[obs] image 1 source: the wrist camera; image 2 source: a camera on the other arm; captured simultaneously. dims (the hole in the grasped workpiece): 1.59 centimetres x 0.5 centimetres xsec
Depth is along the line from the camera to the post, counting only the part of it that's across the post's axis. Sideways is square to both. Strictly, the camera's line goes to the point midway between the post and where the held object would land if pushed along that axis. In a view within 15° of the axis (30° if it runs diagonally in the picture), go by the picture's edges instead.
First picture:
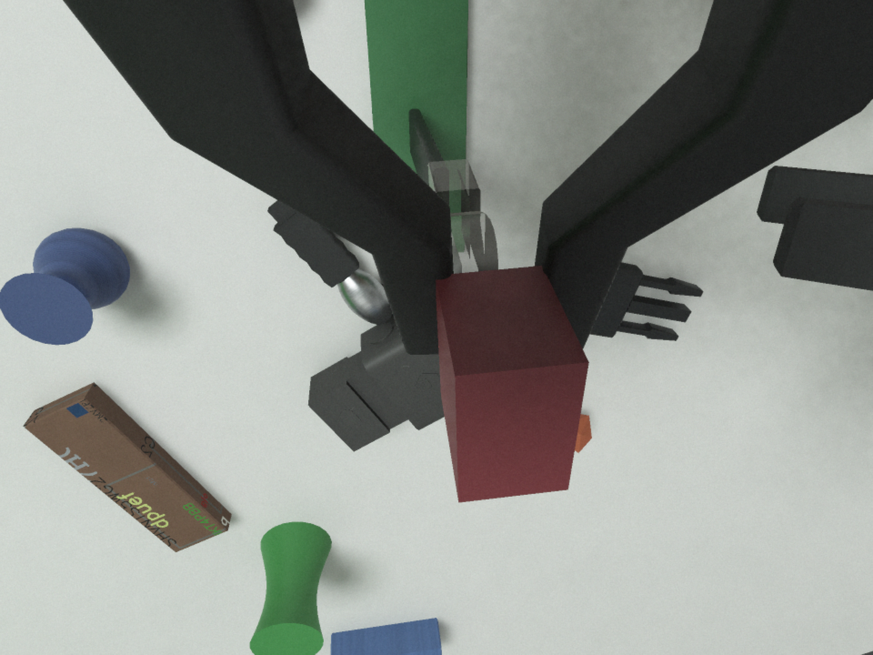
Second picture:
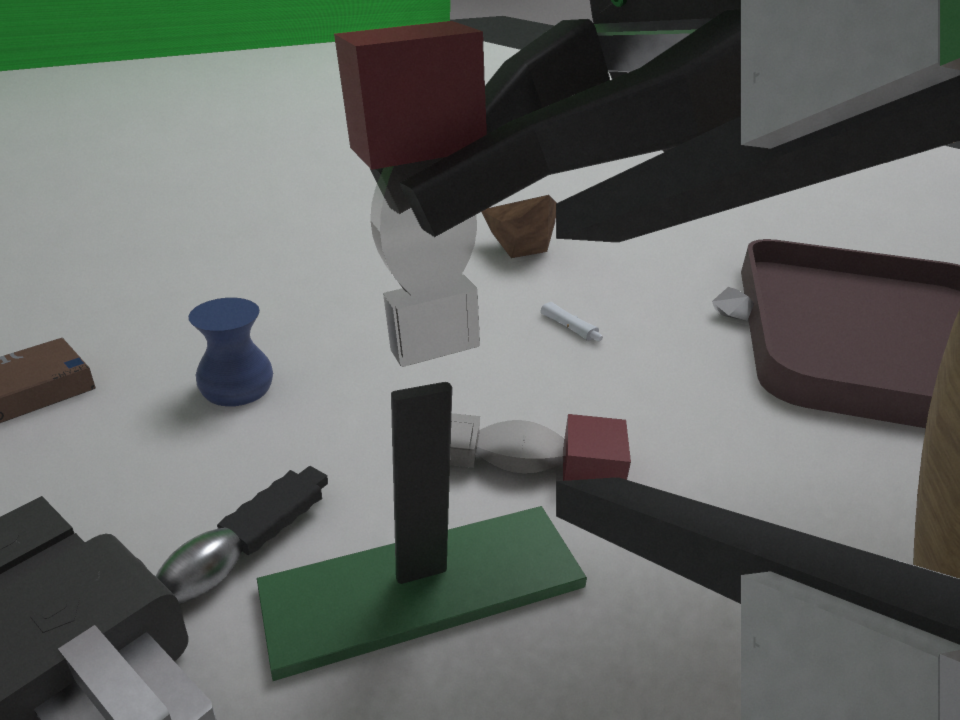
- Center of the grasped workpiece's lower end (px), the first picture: (449, 203)
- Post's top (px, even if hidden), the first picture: (441, 199)
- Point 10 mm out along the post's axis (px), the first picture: (447, 215)
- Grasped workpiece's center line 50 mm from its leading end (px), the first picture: (492, 352)
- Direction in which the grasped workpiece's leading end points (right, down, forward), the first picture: [-0.11, -0.61, 0.79]
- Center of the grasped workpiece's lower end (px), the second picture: (435, 348)
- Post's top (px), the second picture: (421, 390)
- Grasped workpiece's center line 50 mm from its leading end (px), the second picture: (415, 127)
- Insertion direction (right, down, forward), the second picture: [-0.05, 0.84, 0.54]
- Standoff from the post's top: 11.4 mm
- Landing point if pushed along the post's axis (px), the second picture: (434, 389)
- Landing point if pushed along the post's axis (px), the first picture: (442, 186)
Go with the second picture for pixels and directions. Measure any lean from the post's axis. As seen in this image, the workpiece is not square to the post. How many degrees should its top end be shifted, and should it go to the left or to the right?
5 degrees, to the right
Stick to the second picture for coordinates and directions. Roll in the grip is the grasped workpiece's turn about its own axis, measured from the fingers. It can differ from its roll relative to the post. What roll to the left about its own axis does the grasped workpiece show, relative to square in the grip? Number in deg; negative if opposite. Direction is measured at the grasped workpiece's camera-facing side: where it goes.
1
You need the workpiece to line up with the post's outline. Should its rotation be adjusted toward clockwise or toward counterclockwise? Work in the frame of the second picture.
It should be adjusted toward clockwise.
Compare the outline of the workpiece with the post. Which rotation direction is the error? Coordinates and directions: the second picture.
Counterclockwise
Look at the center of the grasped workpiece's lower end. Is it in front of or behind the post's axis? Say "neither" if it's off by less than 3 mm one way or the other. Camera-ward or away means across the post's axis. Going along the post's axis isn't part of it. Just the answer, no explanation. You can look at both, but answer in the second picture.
neither
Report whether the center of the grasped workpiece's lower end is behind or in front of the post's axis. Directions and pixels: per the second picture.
Behind
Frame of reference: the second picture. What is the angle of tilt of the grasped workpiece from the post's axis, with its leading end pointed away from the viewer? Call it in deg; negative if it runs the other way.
0
